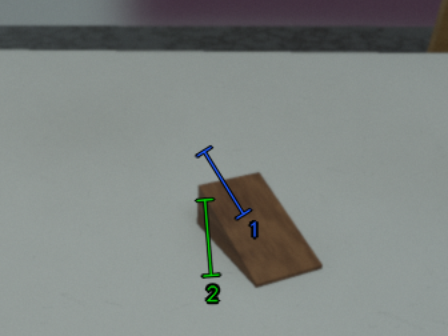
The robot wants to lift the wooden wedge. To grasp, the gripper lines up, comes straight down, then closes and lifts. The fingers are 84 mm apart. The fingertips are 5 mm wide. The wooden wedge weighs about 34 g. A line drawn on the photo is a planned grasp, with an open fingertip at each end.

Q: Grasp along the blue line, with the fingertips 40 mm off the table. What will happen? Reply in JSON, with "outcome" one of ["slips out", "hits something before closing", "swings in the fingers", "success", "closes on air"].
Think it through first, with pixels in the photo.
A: Open fingertips: (204, 151) and (243, 214)
Way in: clear.
Between the pads: nothing. They close 11 mm short of it.
Answer: {"outcome": "closes on air"}
